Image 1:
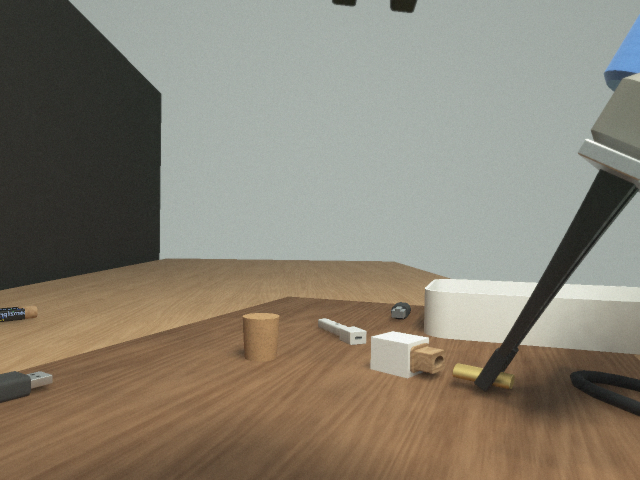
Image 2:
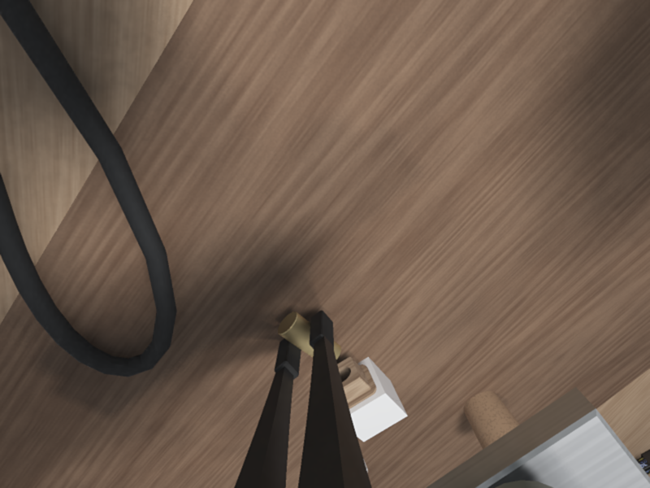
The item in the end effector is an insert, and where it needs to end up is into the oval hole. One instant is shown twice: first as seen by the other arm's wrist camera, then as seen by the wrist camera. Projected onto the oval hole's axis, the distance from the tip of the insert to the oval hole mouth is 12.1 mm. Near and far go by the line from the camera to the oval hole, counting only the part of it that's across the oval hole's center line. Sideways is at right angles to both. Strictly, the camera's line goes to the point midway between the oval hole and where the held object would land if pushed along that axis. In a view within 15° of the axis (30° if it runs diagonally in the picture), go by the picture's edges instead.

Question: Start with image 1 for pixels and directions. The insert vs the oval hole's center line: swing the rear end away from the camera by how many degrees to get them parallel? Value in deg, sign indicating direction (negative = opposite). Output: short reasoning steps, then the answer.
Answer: Tip at (455, 370)
30 mm back along its center line: (511, 381)
If it were straight, that would be at (509, 381)
The difference has a component of 2.4 px further from the camera
At about 0.7 px/mm, that's 2.4 / 0.7 = 3.4 mm
Its rear end leans asin(3.4 / 30) = 7° that way, so its tip points nearer to the camera
=> -7
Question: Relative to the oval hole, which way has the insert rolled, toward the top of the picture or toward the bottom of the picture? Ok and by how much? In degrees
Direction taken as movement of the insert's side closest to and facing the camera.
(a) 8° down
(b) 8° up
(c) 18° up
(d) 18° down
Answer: d
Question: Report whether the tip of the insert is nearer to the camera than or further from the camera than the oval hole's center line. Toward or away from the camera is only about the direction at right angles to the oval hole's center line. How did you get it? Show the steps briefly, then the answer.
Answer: Image 1: tip at (455, 370), oval hole at (438, 361)
Image 2: tip at (332, 355), oval hole at (340, 375)
Let g be the gap along the axis, d the offset away from image 1's camera, and s the offset downward in image 1
s ≈ 2.7 mm
In image 1 it looks 9.5 mm out along the axis: 0.89 g + 0.45 d = 9.5
In image 2 it looks -3.8 mm across the axis (down is positive): 0.79 d - 0.61 s = -3.8
Solving: g = 12.1 mm, d = -2.7 mm
=> Nearer
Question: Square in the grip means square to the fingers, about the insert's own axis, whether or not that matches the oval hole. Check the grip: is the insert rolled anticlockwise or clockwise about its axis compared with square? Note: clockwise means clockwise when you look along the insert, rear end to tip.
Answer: Anticlockwise
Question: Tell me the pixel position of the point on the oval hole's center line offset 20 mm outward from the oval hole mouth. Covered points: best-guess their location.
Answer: (471, 368)
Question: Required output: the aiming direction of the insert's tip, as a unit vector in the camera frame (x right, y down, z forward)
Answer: [-0.81, -0.05, 0.58]
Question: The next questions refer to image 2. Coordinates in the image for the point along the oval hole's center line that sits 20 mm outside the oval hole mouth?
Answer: (317, 354)
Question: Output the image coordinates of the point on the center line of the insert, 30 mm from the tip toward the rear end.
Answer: (287, 323)
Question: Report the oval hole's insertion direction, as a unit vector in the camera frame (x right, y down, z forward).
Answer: [0.47, 0.59, 0.66]
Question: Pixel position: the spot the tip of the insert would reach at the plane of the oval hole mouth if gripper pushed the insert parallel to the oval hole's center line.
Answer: (345, 368)
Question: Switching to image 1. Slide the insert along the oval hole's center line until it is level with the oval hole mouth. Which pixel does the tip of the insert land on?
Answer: (436, 365)
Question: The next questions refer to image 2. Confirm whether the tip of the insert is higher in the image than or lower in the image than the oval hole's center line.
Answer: Higher
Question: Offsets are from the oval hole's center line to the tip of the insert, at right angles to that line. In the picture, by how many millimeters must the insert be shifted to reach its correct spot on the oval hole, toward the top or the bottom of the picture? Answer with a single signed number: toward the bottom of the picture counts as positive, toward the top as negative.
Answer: +3.8 mm
